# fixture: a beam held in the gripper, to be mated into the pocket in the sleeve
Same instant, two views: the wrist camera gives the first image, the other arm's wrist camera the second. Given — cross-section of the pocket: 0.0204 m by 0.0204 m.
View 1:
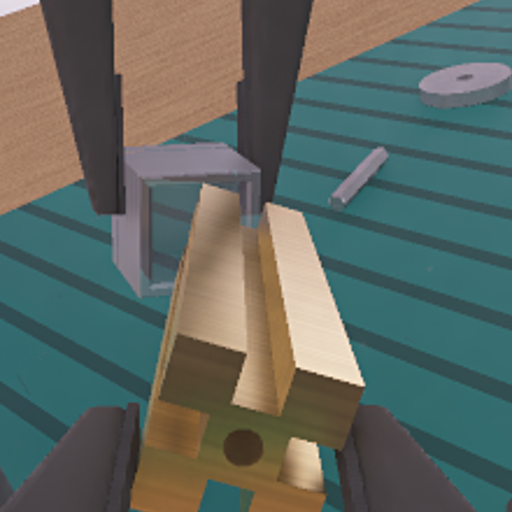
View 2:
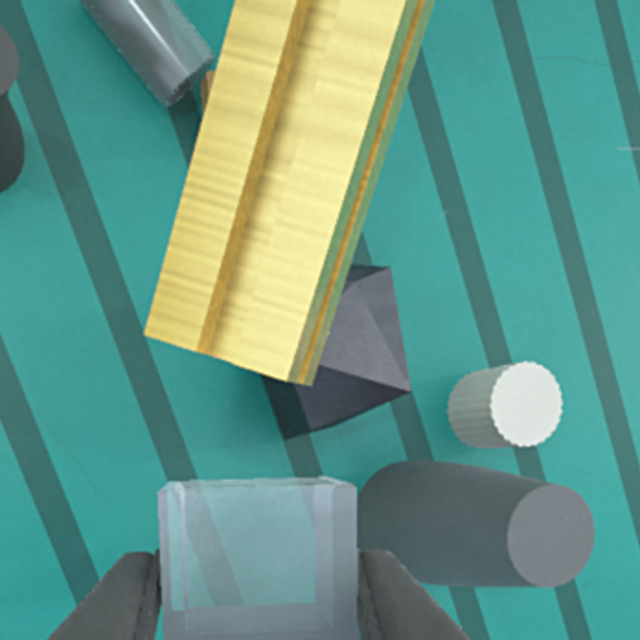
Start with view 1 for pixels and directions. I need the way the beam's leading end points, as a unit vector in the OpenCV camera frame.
[0.00, -0.34, 0.94]
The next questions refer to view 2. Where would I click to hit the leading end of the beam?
(233, 362)
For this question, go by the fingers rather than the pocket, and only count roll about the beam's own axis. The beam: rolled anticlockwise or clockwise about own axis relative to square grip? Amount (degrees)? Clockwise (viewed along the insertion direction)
Clockwise, 16.8°
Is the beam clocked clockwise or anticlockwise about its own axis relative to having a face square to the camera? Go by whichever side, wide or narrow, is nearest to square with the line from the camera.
Clockwise
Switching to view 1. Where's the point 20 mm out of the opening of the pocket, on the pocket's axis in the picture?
(230, 265)
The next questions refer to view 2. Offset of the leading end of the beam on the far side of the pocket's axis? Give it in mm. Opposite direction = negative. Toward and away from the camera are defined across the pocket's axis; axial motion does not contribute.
-2.7
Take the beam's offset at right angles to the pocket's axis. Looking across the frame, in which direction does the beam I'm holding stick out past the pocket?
To the left.
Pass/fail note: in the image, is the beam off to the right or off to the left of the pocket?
Off to the left
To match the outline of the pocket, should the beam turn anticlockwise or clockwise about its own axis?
Anticlockwise
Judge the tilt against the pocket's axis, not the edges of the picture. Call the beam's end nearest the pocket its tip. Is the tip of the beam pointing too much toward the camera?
No
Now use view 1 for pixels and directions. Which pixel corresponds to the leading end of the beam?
(237, 247)
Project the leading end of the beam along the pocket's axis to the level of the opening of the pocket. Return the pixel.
(211, 222)
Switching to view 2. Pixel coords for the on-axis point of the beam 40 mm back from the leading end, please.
(322, 61)
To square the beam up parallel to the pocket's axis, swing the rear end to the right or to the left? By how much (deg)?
Left, 18.7°
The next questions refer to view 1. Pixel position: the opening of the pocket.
(200, 235)
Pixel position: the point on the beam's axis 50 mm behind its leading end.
(239, 311)
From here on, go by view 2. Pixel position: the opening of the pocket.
(252, 482)
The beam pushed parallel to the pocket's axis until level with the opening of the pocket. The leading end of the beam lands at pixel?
(236, 484)
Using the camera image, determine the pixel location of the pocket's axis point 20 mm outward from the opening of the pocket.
(248, 342)
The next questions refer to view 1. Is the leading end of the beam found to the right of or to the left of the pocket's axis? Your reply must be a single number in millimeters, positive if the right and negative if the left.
2.5
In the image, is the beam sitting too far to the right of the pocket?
Yes
